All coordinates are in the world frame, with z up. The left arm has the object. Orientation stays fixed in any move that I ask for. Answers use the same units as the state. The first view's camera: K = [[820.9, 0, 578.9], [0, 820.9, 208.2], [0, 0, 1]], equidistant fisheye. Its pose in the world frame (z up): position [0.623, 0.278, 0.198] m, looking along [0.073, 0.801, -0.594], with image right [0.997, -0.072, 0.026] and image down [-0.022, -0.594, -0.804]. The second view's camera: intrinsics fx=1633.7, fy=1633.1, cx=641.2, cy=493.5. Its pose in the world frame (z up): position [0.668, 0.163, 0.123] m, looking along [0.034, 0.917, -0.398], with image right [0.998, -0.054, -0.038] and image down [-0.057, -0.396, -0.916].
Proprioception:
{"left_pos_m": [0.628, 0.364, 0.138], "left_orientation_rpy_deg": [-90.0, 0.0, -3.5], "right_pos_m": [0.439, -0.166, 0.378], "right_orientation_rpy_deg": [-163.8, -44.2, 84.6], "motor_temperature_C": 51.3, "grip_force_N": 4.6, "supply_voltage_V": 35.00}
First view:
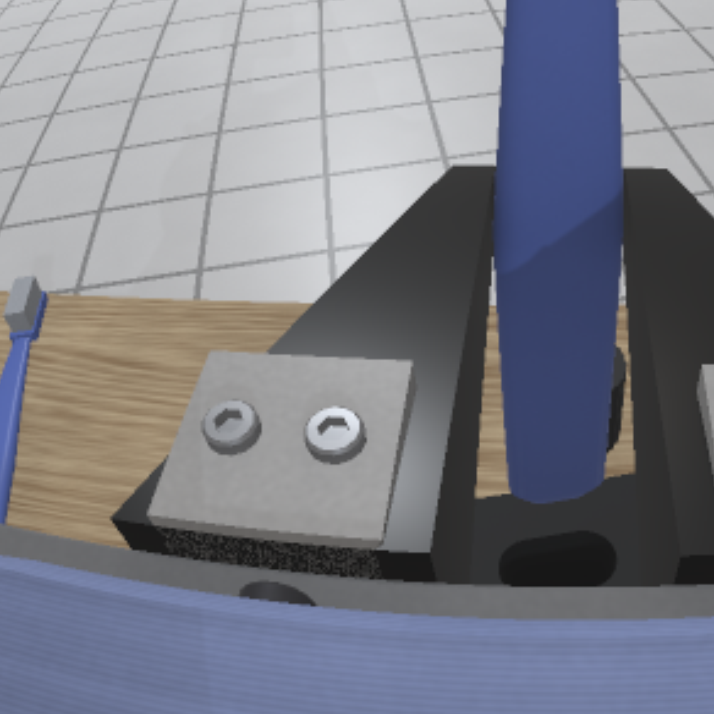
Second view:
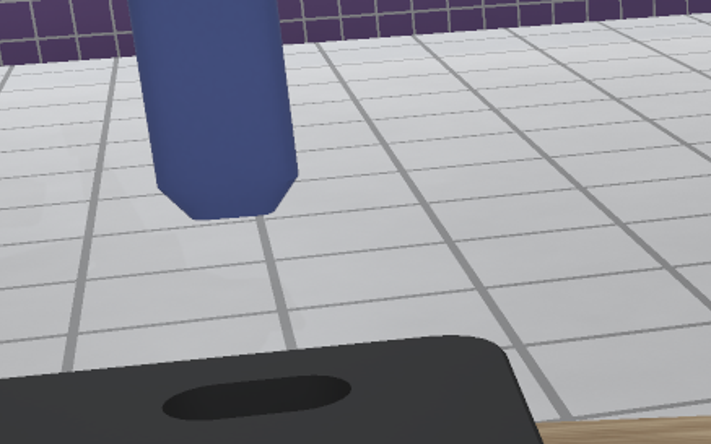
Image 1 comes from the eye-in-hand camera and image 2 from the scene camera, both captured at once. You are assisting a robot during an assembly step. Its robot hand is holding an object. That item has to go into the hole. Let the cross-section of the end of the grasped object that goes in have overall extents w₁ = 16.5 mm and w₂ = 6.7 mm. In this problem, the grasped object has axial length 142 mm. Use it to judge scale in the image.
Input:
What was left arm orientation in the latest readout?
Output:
[-90.0, 0.0, -3.5]

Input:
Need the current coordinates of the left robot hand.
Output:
[0.628, 0.364, 0.138]

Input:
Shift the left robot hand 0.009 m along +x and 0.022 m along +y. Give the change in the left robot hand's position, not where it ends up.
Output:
[0.009, 0.022, 0.000]
